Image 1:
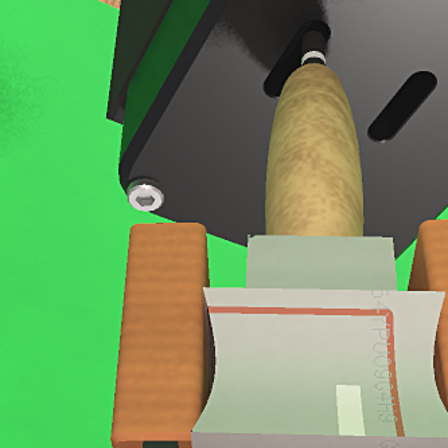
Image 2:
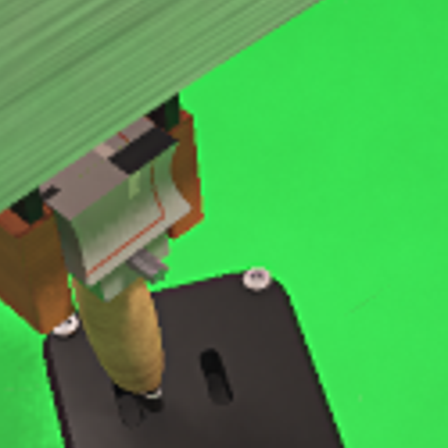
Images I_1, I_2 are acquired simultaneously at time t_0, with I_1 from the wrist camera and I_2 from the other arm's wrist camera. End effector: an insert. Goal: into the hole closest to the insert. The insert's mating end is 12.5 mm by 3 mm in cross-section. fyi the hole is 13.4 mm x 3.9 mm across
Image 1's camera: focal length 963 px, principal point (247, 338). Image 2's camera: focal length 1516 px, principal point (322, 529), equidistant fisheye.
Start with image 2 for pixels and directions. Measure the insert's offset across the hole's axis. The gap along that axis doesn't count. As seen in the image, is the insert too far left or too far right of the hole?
Too far right
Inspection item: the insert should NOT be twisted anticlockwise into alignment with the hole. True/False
True
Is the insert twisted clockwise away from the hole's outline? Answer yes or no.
No
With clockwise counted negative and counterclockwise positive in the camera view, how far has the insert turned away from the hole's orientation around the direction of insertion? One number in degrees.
+29°
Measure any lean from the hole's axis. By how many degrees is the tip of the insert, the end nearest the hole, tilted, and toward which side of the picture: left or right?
3° to the right
